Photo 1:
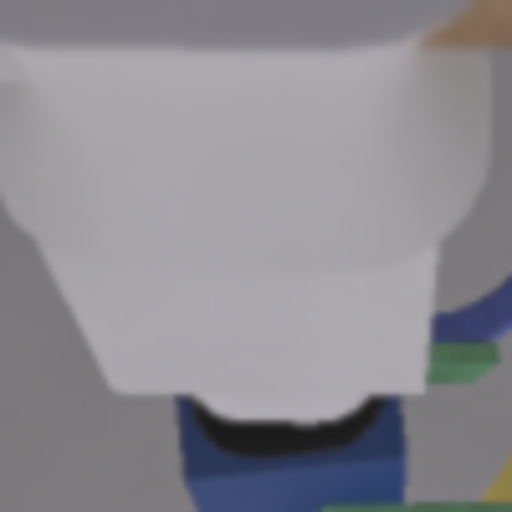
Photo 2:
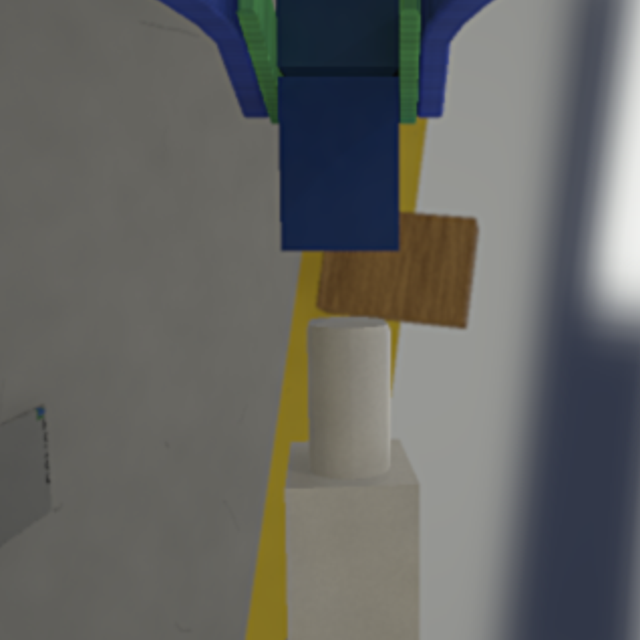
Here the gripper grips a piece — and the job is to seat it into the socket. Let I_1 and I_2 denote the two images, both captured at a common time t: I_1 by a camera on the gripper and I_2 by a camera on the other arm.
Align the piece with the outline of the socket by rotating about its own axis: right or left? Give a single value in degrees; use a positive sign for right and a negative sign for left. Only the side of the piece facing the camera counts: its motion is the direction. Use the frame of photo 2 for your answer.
-7

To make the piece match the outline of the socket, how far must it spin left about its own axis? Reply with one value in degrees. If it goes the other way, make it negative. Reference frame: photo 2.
7

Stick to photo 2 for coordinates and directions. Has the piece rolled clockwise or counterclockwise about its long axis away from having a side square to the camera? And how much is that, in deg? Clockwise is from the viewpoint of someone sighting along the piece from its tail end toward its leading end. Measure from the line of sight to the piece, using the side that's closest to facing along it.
Clockwise, 3°

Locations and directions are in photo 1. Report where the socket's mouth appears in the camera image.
(287, 389)

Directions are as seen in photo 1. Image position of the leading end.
(283, 359)

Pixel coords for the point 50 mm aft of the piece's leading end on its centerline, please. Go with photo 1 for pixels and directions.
(247, 145)

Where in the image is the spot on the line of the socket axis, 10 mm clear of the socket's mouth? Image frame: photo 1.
(282, 360)

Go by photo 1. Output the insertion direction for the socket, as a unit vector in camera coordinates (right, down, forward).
[-0.02, 0.16, 0.99]

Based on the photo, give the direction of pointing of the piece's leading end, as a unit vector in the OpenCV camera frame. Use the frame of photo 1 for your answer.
[-0.02, 0.16, 0.99]

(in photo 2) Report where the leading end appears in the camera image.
(347, 322)

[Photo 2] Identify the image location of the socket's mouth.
(346, 251)

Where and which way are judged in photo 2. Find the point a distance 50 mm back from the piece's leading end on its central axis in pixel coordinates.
(350, 629)

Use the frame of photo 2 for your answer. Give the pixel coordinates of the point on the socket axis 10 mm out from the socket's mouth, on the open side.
(346, 317)

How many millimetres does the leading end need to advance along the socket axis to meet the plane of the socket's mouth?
10.8 mm

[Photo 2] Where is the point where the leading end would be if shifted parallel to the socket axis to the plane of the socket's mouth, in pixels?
(347, 251)

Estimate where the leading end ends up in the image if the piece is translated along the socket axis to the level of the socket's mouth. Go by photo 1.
(288, 391)

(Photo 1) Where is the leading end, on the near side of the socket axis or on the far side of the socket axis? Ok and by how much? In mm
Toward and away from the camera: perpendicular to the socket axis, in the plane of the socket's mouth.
Near side, 0.2 mm

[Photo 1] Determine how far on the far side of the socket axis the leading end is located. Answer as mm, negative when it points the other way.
-0.2
